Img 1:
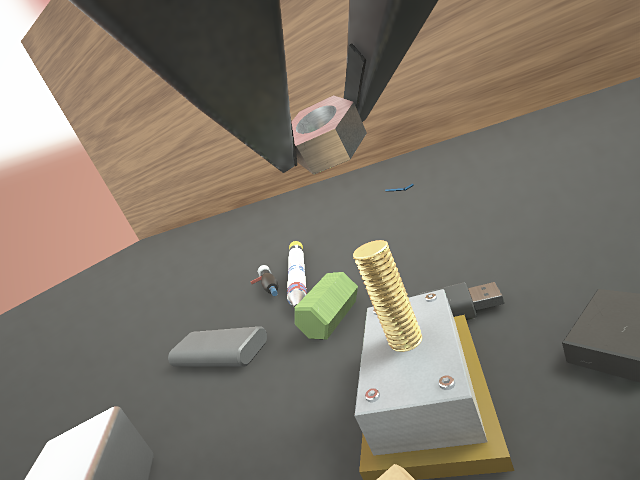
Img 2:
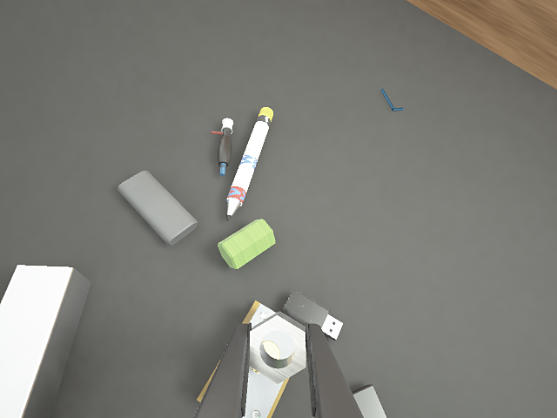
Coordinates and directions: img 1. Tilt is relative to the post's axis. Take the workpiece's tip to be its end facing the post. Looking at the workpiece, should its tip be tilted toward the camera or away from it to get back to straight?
toward
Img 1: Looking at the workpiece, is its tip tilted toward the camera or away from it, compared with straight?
away
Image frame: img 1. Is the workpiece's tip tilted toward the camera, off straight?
No.
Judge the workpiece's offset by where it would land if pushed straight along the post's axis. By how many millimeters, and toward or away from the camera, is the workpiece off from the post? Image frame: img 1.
1.0 mm away from the camera.
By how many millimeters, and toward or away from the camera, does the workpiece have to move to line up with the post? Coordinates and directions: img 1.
1.0 mm toward the camera.
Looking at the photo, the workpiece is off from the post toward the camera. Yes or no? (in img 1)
No
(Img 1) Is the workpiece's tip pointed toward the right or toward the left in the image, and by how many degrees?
Toward the right, 6°
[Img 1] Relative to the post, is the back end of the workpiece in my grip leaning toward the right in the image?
No
